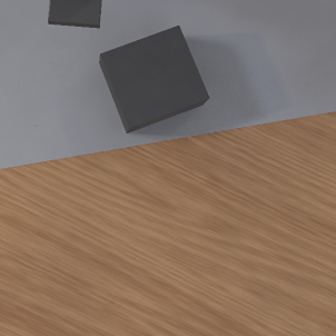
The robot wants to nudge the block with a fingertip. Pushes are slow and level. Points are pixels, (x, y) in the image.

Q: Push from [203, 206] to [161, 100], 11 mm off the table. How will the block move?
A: It slides along with almost no turn.
